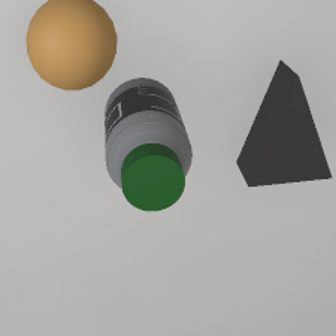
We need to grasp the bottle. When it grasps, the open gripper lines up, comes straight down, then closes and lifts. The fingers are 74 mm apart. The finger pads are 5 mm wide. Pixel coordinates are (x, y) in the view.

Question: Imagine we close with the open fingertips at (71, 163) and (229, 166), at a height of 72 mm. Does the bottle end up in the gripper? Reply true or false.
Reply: true
